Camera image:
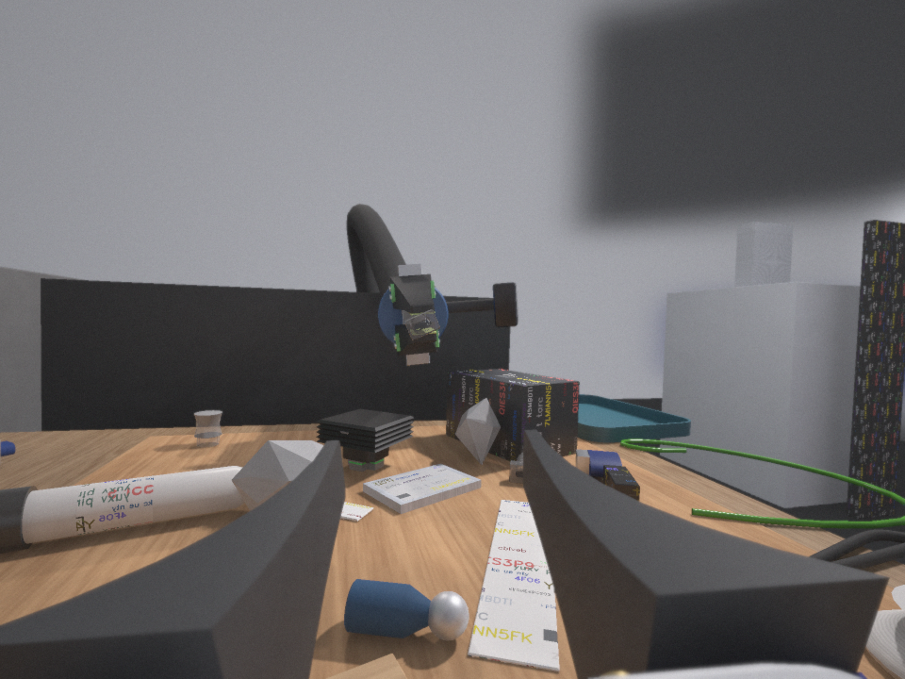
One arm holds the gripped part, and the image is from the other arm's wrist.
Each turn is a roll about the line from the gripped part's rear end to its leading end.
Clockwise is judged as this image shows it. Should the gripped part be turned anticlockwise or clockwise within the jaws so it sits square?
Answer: clockwise
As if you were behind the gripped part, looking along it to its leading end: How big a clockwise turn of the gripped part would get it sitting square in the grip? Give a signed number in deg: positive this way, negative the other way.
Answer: -18
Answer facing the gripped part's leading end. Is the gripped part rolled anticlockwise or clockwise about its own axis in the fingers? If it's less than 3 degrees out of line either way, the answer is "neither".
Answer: anticlockwise
